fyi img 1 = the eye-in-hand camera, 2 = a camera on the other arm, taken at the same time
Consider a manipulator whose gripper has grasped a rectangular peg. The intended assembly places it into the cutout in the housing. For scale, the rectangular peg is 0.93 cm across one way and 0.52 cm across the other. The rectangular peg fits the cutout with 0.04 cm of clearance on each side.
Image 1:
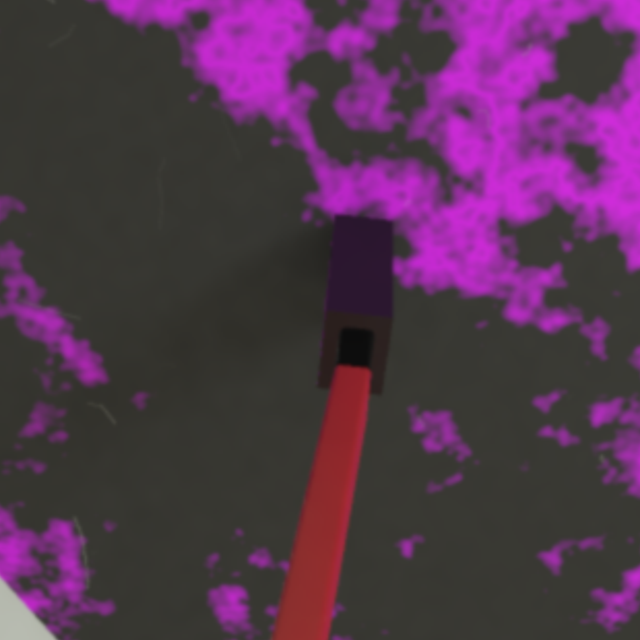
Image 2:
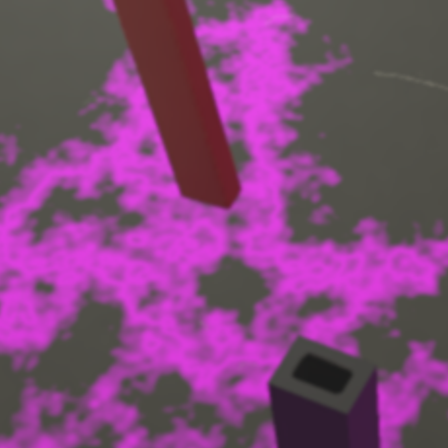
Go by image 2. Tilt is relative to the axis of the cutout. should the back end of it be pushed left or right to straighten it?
right

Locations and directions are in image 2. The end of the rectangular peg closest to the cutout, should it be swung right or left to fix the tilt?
It should be swung left.

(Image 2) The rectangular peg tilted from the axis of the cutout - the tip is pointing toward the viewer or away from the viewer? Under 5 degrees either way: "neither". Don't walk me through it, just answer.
neither

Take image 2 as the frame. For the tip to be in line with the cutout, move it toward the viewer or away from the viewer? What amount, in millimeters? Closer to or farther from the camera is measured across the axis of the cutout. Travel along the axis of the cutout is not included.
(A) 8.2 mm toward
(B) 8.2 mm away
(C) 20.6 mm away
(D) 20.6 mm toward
A

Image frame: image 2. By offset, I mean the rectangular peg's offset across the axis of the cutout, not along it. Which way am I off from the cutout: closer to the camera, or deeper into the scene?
Deeper into the scene.

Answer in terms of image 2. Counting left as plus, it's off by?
14.6 mm

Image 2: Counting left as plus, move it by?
-14.6 mm
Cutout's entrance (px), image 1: (354, 353)
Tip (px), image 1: (350, 395)
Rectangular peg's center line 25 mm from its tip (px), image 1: (332, 483)
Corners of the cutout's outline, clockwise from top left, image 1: (341, 327), (374, 331), (367, 379), (335, 375)
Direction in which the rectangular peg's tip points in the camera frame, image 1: [0.09, -0.49, 0.87]
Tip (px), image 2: (211, 191)
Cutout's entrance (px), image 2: (322, 373)
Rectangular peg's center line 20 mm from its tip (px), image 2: (183, 106)
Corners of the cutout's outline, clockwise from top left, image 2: (305, 351), (354, 370), (339, 394), (290, 375)
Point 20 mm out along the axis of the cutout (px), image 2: (315, 305)
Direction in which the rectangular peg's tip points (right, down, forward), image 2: [0.03, 0.54, 0.84]
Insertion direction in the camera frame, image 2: [-0.06, 0.57, 0.82]
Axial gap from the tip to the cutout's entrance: 42.5 mm
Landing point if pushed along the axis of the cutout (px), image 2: (237, 347)
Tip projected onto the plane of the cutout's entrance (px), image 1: (357, 269)
